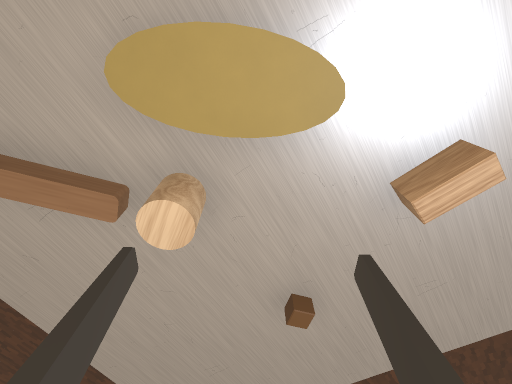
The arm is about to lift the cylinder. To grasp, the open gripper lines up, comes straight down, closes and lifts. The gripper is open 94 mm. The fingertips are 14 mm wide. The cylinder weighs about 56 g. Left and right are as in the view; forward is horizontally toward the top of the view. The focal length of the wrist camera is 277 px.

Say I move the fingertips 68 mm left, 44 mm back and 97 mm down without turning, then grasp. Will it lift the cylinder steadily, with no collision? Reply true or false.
true

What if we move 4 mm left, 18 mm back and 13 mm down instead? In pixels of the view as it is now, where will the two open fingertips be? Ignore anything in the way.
(146, 269) and (334, 275)

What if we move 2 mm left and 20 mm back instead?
(140, 293) and (344, 299)
